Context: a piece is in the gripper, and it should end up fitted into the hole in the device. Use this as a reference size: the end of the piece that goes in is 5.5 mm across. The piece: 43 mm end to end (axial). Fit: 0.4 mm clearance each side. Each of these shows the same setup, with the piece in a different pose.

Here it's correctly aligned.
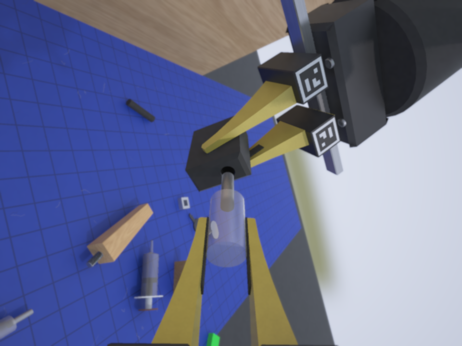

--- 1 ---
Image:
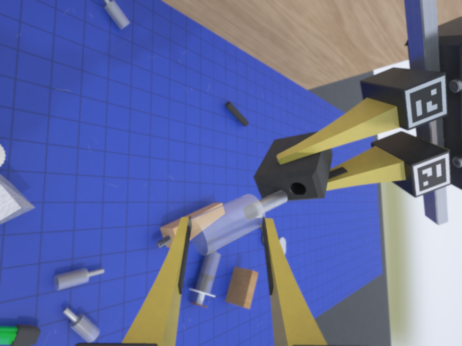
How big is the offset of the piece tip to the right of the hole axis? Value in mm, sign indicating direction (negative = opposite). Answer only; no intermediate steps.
-4.8

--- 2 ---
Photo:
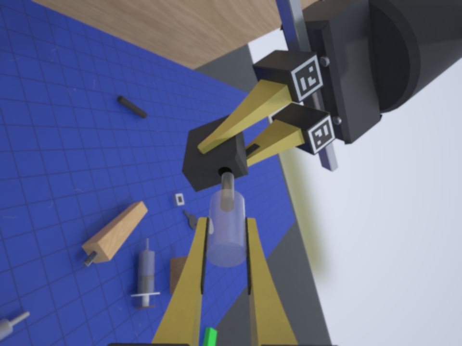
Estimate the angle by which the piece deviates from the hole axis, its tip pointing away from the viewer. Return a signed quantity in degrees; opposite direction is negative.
1
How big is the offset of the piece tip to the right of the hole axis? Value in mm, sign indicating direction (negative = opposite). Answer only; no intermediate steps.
1.3

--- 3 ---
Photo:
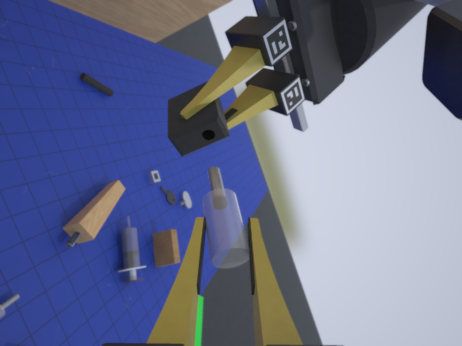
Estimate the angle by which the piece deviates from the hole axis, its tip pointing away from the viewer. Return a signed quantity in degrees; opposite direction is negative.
-3
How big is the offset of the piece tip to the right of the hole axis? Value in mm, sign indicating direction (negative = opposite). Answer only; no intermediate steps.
-0.4

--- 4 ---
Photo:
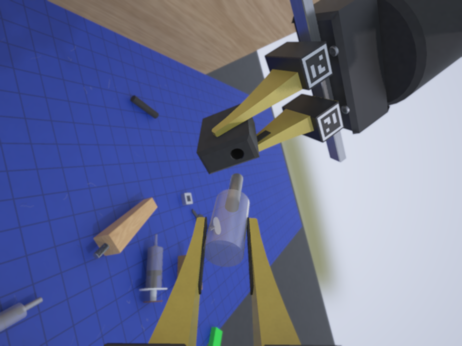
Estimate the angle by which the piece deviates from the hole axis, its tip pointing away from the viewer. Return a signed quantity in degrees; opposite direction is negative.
1
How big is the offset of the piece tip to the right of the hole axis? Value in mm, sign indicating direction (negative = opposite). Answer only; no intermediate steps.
-0.3

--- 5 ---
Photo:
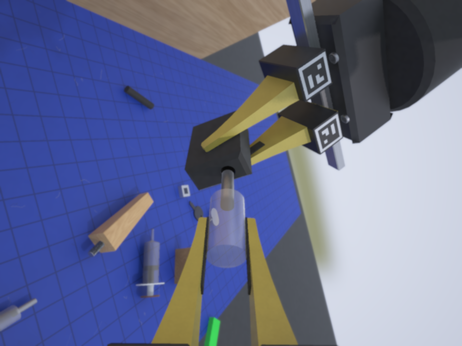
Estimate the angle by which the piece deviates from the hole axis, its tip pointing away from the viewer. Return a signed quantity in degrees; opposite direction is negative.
0
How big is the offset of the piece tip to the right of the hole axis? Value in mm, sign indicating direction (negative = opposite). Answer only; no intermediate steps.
-0.1

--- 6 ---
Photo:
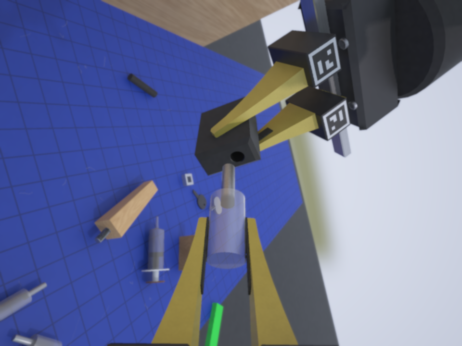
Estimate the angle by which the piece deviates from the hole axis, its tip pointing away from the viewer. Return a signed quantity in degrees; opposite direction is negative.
-7
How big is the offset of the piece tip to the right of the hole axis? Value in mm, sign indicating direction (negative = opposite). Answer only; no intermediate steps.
-3.9
